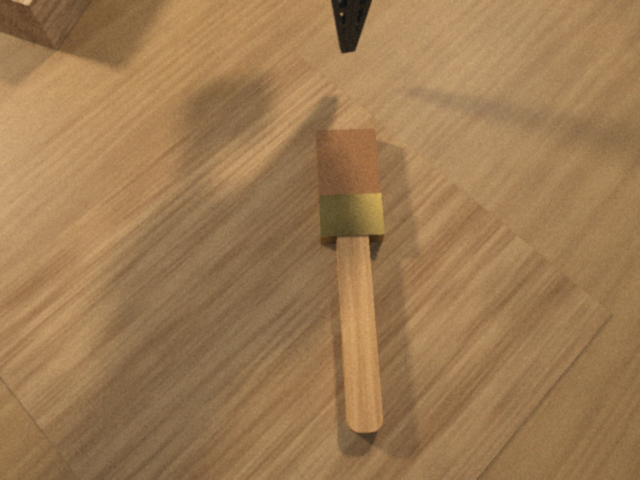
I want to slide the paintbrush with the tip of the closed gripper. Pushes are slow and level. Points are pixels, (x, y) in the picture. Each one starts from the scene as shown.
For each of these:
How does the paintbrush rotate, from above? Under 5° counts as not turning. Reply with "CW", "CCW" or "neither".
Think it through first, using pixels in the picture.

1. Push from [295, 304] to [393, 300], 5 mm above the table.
Center of mass: [352, 245]
Looking along the push, its line passes 33 mm right of the center of mass.
Pushing on the right turns it counterclockwise.
Answer: CCW

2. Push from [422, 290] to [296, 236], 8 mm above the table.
Center of mass: [352, 245]
Looking along the push, its line passes 9 mm left of the center of mass.
Pushing on the left turns it clockwise.
Answer: CW

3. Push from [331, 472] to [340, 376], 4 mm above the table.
Center of mass: [352, 245]
The line of the push goes through the center of mass.
That leaves almost no lever to turn it.
Answer: neither

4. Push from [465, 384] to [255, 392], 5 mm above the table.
Center of mass: [352, 245]
Looking along the push, its line passes 80 mm left of the center of mass.
Pushing on the left turns it clockwise.
Answer: CW

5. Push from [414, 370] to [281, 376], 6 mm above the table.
Center of mass: [352, 245]
Looking along the push, its line passes 72 mm left of the center of mass.
Pushing on the left turns it clockwise.
Answer: CW

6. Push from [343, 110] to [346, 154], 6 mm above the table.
Center of mass: [352, 245]
The line of the push goes through the center of mass.
That leaves almost no lever to turn it.
Answer: neither

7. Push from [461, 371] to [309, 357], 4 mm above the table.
Center of mass: [352, 245]
Looking along the push, its line passes 66 mm left of the center of mass.
Pushing on the left turns it clockwise.
Answer: CW
